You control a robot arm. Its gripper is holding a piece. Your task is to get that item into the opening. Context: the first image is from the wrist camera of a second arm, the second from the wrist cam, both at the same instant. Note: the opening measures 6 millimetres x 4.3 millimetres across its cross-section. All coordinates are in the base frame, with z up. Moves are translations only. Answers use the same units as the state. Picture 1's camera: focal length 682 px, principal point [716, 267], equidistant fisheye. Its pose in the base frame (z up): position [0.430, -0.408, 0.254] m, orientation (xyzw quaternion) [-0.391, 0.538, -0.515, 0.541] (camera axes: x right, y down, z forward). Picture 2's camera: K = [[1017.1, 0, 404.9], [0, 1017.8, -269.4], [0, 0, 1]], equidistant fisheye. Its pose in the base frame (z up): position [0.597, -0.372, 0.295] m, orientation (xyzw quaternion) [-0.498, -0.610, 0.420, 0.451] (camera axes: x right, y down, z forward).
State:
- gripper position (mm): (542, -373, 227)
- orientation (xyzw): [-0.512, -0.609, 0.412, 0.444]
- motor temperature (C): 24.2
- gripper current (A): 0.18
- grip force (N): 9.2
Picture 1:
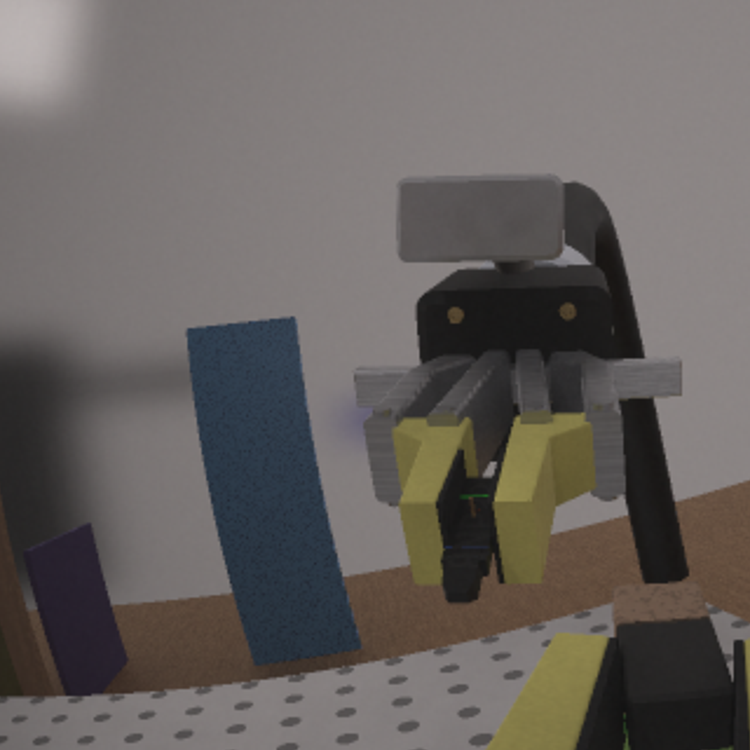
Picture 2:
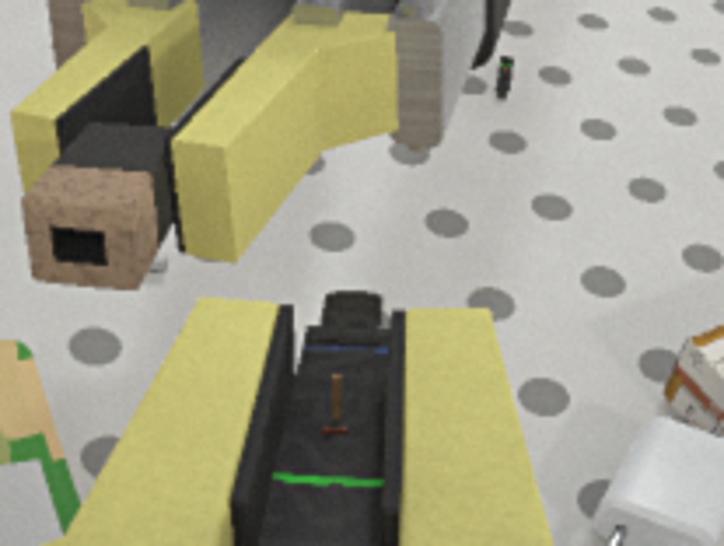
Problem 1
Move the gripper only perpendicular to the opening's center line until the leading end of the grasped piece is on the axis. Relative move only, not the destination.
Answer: (2, -29, -3)
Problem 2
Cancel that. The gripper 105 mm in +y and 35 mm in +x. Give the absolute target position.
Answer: (577, -268, 227)
